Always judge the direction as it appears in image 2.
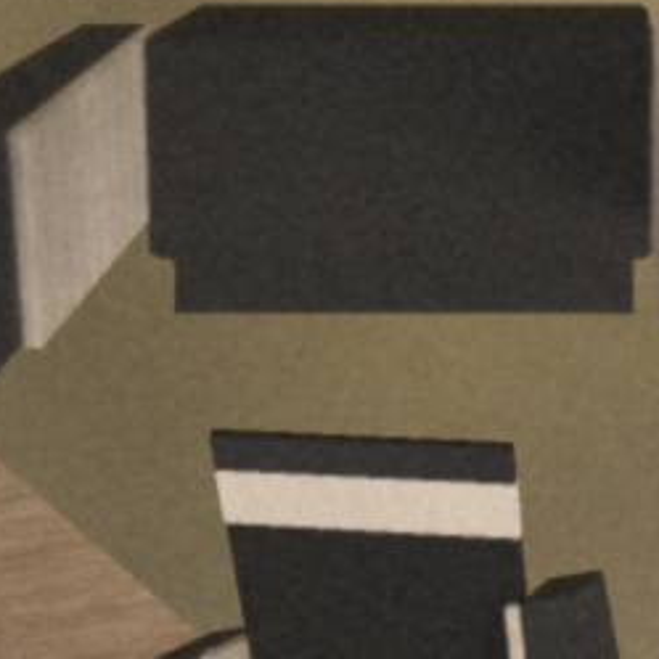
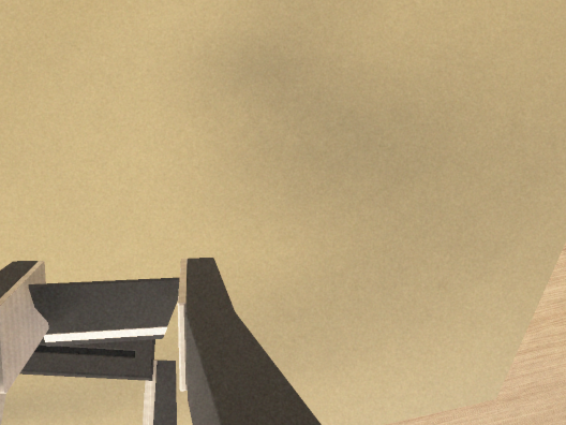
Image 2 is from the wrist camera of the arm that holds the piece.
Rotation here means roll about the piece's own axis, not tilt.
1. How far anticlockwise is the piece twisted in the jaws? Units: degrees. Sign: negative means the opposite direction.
6
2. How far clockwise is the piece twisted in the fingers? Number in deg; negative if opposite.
-6
